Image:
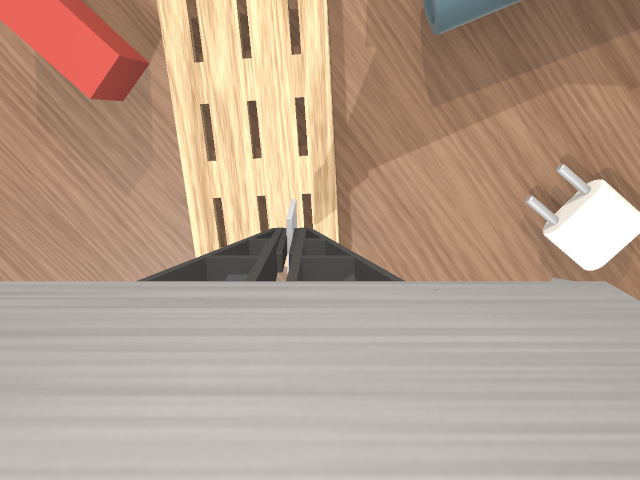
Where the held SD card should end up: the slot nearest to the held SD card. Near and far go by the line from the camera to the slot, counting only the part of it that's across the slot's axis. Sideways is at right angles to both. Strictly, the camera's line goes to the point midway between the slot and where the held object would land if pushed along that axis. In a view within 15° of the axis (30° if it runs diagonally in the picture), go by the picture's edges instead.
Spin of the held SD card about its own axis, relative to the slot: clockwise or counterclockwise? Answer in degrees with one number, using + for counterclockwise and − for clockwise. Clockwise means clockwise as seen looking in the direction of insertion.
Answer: -4
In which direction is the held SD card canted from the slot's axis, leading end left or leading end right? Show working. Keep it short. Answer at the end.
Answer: Leading end at (294,224)
30 mm back along its center line: (290,246)
If it were straight, that would be at (283,244)
The difference has a component of 7.2 px right
At about 2.63 px/mm, that's 7.2 / 2.63 = 2.7 mm
Its back end leans asin(2.7 / 30) = 5° that way, so its leading end points left
Answer: Left
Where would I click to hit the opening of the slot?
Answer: (308,220)
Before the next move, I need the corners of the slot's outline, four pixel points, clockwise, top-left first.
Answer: (301,193), (310,193), (314,245), (305,245)
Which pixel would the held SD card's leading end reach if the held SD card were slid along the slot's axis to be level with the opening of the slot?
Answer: (299,216)
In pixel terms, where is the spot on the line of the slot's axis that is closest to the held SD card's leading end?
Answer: (303,229)
